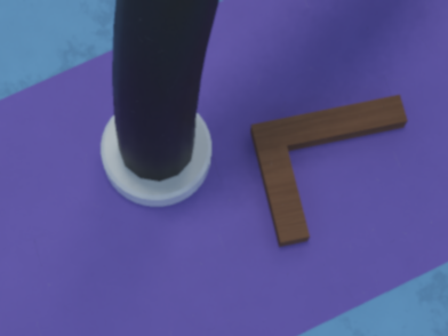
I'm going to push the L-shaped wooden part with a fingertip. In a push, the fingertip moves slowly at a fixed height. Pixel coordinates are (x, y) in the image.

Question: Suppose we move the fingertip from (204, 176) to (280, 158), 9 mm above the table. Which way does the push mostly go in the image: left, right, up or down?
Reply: right

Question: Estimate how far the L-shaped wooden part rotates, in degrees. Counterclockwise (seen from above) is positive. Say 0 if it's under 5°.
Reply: 0
